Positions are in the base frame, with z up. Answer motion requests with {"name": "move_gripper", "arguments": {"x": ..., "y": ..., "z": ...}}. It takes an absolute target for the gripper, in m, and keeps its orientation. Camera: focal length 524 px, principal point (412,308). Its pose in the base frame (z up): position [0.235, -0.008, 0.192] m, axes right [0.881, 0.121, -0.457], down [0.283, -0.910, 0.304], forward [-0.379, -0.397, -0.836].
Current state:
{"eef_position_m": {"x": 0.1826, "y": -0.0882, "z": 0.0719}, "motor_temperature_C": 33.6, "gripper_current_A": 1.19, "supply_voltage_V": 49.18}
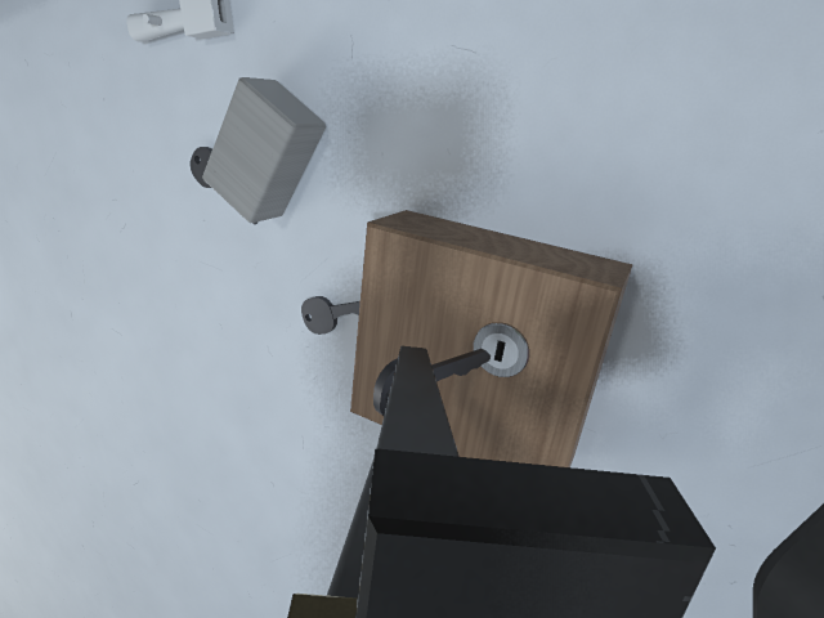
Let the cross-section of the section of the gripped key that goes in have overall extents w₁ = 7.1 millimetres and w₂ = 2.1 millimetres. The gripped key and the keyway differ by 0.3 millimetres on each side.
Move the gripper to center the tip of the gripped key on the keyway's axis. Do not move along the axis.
{"name": "move_gripper", "arguments": {"x": 0.1847, "y": -0.0879, "z": 0.0719}}
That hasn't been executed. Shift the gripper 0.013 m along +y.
{"name": "move_gripper", "arguments": {"x": 0.1826, "y": -0.0752, "z": 0.0719}}
